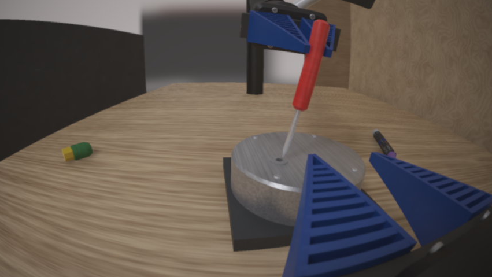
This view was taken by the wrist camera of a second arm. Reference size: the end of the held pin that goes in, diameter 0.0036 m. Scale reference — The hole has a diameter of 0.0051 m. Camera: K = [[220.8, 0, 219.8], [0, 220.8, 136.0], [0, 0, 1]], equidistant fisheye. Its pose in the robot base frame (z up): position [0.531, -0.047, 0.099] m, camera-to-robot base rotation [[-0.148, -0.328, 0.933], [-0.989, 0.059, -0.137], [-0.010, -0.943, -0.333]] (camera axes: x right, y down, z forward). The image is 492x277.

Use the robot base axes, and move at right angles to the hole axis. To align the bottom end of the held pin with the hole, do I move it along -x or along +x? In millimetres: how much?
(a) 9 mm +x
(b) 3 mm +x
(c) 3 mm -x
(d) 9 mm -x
c

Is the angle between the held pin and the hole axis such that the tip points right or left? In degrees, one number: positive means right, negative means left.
-13

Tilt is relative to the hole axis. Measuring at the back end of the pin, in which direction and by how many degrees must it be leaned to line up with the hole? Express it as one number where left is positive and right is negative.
+13°

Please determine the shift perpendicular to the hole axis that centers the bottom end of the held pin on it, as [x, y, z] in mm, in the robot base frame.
[-3.0, 3.8, 0.0]

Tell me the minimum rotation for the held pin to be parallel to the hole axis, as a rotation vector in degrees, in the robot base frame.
[-13, 3, 0]

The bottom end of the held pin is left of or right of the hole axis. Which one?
right

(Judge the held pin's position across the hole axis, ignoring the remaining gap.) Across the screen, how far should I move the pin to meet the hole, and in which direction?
2 mm to the left

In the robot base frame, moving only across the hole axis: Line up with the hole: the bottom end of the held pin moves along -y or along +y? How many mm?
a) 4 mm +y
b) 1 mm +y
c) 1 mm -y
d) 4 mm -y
a

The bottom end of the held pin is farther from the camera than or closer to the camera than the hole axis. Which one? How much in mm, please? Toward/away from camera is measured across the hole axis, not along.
farther, 4 mm

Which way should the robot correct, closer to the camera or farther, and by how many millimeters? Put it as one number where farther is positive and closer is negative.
-4 mm

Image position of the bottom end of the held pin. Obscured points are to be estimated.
(282, 157)

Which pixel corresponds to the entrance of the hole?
(279, 159)

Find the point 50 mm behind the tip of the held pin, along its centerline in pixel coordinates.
(306, 84)

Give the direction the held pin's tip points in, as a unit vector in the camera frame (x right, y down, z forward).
[-0.22, 0.92, 0.33]

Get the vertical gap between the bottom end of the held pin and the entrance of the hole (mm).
0 mm

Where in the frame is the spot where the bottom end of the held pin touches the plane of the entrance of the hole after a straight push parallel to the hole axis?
(282, 157)

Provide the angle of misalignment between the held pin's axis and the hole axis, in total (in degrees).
14 degrees
